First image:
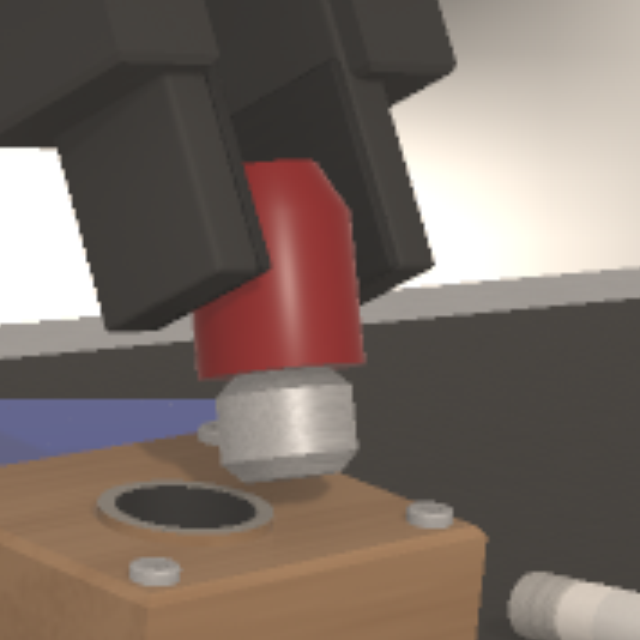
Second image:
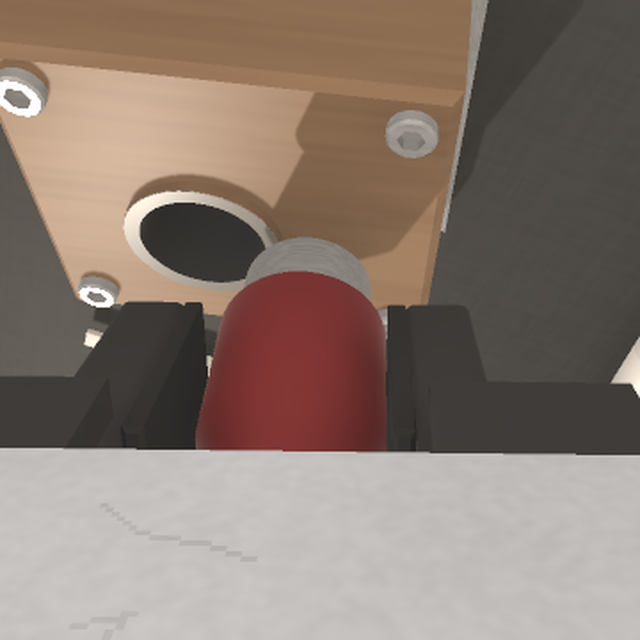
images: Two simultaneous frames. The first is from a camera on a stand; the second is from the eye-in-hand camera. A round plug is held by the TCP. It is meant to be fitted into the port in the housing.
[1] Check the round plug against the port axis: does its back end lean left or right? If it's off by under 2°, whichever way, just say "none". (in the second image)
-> none

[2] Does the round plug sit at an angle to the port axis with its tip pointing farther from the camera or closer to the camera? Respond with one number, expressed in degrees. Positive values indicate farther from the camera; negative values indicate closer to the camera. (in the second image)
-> 21

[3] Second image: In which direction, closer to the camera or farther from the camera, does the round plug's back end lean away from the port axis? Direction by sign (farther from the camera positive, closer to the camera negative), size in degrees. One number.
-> -21
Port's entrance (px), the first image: [186, 507]
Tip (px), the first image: [291, 477]
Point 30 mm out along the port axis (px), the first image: [207, 282]
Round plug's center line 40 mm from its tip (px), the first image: [263, 177]
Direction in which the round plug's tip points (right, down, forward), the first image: [0.11, 0.99, -0.10]
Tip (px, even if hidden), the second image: [309, 281]
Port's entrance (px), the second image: [203, 244]
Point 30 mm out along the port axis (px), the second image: [156, 433]
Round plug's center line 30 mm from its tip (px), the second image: [294, 424]
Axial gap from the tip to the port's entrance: 2 mm
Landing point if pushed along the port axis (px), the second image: [311, 267]
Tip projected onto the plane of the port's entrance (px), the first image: [290, 495]
